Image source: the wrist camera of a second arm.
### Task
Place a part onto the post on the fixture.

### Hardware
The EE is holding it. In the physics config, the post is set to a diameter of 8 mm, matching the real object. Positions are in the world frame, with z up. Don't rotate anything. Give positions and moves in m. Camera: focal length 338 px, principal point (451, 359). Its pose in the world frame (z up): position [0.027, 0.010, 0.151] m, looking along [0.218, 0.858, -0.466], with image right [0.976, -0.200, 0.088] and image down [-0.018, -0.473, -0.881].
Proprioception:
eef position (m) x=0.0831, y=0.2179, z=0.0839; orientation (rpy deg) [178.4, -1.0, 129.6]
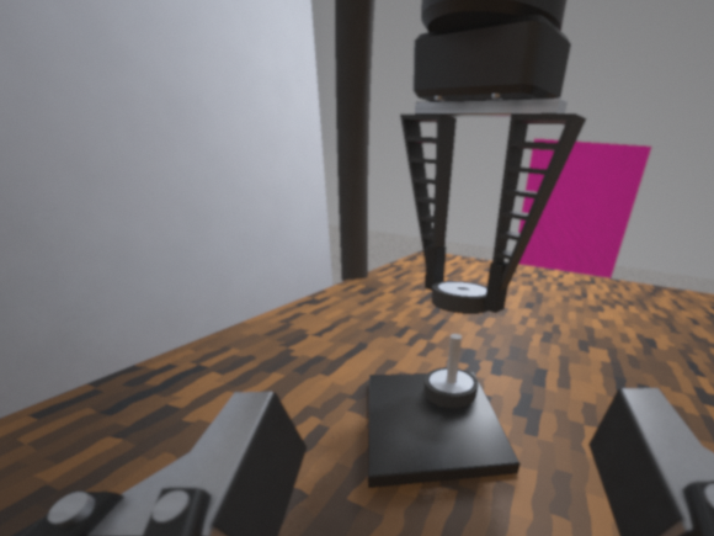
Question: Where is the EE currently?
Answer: x=0.0831, y=0.2179, z=0.0839
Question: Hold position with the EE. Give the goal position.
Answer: x=0.0831, y=0.2179, z=0.0839
